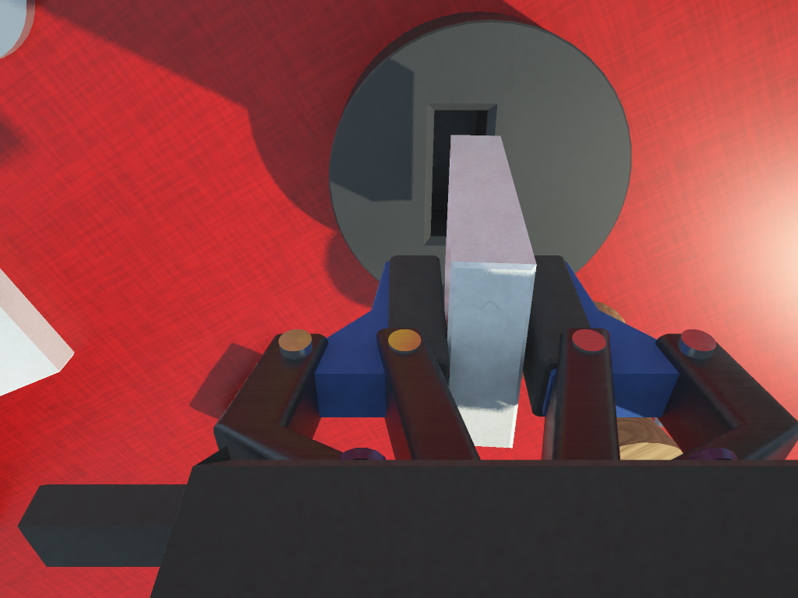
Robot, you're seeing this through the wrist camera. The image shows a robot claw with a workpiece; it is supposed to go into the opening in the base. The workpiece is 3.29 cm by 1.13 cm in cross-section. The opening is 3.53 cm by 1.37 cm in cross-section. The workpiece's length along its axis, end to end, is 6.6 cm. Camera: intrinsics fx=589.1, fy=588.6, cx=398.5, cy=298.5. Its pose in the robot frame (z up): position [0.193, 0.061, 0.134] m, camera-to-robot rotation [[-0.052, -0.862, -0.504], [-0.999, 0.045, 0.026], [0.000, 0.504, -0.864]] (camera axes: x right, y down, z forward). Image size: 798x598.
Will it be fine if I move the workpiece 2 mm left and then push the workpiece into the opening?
Not yet. Swing the workpiece's back end 4 degrees right, pivoting on its tip. Then make that move, and slide it straight in.

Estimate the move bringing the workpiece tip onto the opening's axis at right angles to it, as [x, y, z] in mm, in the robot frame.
[0.1, 1.6, 0.0]

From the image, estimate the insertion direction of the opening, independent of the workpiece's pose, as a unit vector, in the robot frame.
[0.00, 0.00, -1.00]

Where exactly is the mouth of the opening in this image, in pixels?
(458, 179)

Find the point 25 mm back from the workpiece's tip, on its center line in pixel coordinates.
(474, 246)

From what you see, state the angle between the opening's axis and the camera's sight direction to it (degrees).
20

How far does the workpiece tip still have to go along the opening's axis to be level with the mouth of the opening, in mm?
18 mm

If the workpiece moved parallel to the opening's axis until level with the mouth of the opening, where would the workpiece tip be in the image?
(464, 179)

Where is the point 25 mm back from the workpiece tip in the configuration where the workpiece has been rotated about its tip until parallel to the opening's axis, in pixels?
(483, 246)
